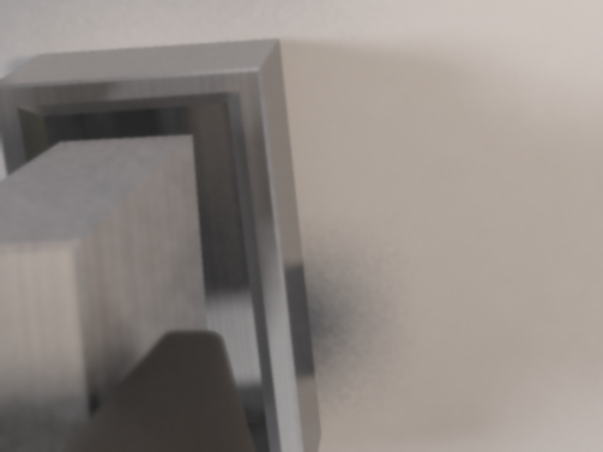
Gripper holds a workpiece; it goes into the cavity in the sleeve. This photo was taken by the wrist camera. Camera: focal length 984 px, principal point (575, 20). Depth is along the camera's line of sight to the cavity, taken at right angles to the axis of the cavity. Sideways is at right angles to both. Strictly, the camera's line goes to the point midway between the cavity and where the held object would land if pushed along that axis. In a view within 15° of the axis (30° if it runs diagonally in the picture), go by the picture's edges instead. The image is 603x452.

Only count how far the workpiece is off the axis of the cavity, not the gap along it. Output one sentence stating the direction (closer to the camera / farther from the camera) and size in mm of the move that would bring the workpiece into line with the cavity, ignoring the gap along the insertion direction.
Move it 3.1 mm farther from the camera.
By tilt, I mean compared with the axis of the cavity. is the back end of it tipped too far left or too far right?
left
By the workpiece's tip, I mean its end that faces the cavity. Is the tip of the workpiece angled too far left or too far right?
Too far right
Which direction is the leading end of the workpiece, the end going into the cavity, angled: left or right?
right
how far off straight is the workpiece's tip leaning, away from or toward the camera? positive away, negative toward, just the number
+4°
